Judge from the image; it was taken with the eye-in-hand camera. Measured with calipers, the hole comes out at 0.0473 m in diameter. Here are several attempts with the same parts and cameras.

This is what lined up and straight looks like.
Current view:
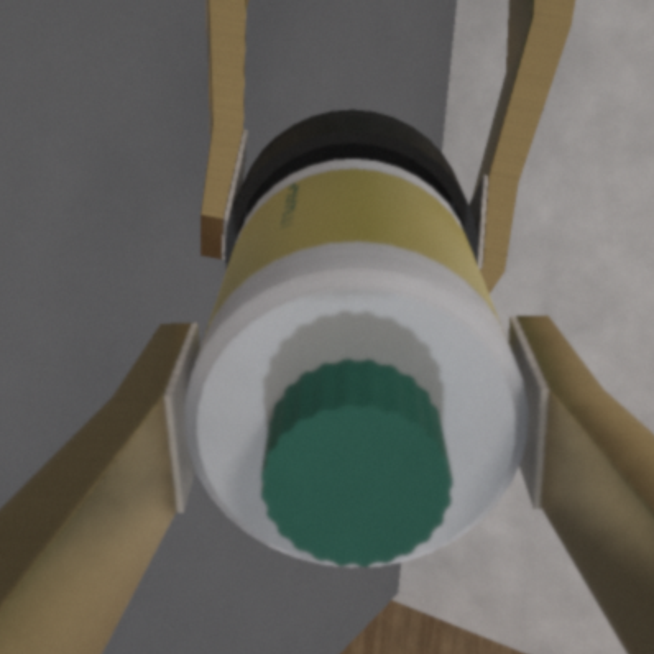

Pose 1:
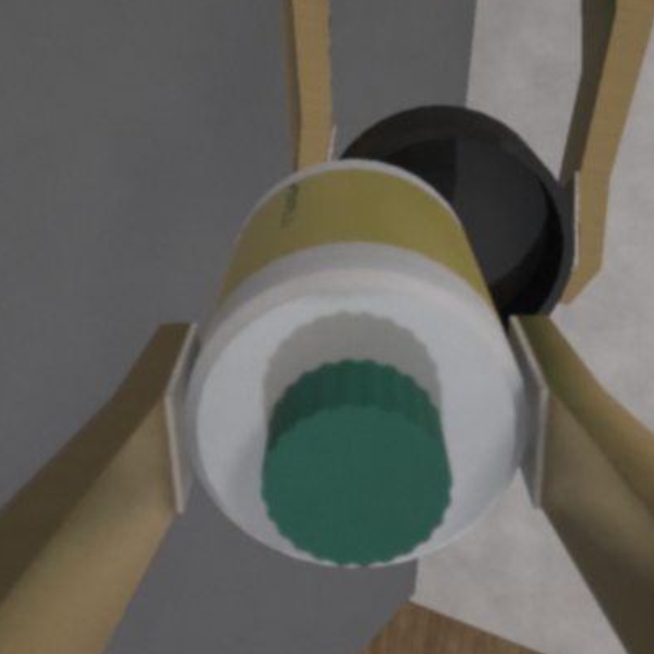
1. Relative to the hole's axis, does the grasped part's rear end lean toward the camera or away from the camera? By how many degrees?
0°

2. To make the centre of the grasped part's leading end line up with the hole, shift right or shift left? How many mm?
right, 19 mm

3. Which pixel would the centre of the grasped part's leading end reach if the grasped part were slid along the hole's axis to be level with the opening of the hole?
(350, 259)

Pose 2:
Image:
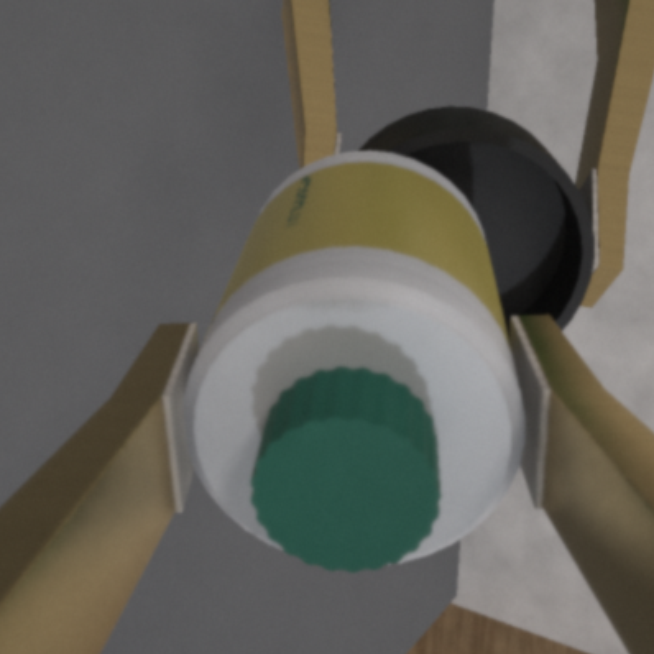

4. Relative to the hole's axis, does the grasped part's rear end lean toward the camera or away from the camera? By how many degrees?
away, 2°

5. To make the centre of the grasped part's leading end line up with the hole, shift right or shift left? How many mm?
right, 18 mm

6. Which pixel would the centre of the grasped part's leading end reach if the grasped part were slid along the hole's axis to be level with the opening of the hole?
(366, 260)

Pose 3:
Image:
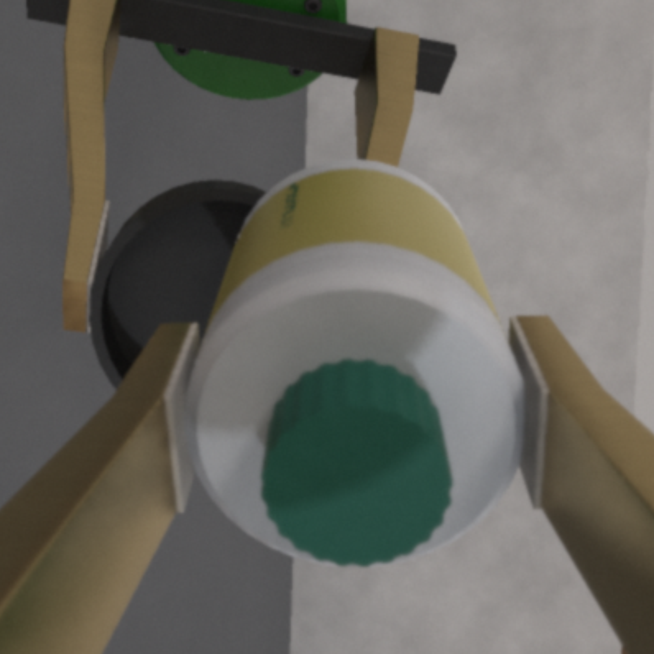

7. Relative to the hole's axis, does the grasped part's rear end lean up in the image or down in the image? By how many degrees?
down, 11°

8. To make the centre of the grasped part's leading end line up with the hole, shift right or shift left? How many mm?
left, 26 mm

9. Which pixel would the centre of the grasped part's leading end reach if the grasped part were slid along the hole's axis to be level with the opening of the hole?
(344, 265)
